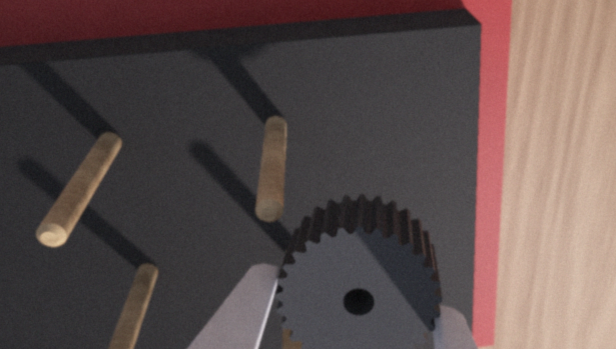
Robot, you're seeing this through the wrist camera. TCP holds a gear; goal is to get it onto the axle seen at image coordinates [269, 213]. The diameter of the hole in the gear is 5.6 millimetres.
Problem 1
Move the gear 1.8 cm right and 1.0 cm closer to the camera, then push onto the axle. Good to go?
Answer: No. That move goes the wrong way. Tilt the gear's tail end 7° right and 8° farther from the camera, pivoting on its leading end. Shift the gear 1.8 cm left and 1.0 cm closer to the camera. Then guide it straight on.
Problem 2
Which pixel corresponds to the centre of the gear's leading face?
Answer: [361, 262]
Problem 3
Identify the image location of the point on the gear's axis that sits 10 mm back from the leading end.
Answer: [359, 291]
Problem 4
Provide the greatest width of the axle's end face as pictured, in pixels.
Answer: 16
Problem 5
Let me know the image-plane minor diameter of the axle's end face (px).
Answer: 13
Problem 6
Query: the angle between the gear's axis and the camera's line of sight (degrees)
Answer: 31
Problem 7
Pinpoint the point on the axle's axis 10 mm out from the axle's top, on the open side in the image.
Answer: [266, 245]
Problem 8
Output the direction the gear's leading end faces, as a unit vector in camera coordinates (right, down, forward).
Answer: [0.00, -0.31, 0.95]
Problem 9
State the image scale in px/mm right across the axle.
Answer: 5.3
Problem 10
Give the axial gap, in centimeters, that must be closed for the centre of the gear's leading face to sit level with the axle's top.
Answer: 0.4 cm
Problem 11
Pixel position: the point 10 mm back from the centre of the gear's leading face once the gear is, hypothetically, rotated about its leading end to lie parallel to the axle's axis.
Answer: [366, 297]
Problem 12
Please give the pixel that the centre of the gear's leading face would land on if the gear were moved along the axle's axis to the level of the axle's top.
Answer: [359, 249]
